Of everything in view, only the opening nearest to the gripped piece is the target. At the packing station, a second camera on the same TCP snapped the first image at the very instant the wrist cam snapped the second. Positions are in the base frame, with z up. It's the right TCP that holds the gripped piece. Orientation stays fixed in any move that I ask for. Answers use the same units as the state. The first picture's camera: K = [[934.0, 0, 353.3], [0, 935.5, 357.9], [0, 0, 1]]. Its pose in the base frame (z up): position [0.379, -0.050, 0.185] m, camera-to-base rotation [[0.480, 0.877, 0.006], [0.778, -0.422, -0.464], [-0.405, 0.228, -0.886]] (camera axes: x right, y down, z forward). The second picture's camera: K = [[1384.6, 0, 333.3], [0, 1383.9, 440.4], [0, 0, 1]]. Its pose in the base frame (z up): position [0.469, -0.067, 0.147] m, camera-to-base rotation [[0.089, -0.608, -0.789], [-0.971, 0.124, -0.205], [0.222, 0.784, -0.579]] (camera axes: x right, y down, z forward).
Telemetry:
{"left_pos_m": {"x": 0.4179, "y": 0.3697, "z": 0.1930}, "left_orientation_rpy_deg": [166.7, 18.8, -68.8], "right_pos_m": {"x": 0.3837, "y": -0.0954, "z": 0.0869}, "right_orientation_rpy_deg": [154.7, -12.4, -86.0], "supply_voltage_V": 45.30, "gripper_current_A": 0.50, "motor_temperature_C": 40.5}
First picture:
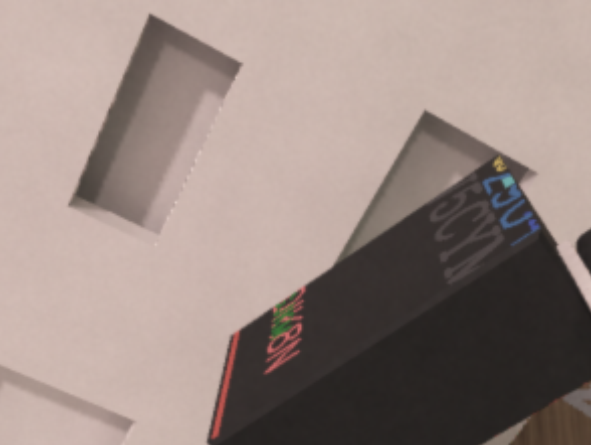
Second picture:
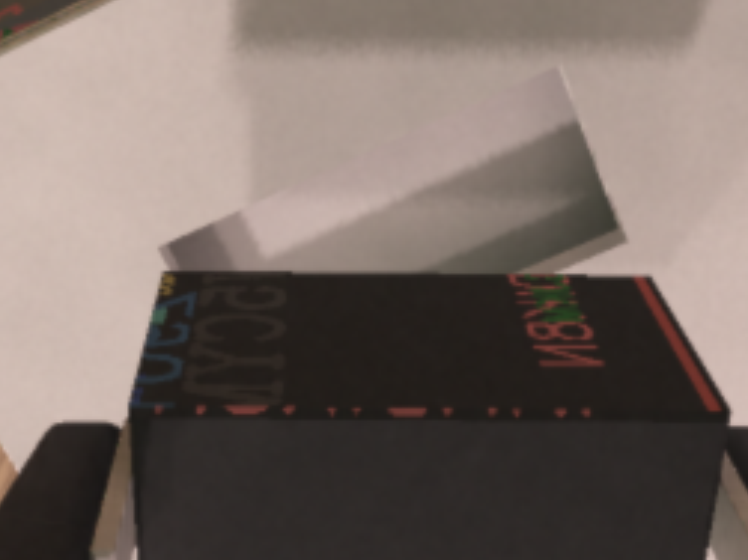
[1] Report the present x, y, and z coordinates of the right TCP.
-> {"x": 0.3837, "y": -0.0954, "z": 0.0869}

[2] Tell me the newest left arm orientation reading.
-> [166.7, 18.8, -68.8]

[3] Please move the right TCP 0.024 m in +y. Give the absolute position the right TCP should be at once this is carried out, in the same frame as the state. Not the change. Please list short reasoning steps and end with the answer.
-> Now at {"x": 0.3837, "y": -0.0954, "z": 0.0869}
Move by {"x": 0.0000, "y": 0.0240, "z": 0.0000}
x: 0.3837 + 0.0000 = 0.3837
y: -0.0954 + 0.0240 = -0.0714
z: 0.0869 + 0.0000 = 0.0869
Final answer: {"x": 0.3837, "y": -0.0714, "z": 0.0869}

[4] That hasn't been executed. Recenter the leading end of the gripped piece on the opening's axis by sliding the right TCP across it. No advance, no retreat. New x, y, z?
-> {"x": 0.3880, "y": -0.0957, "z": 0.0848}
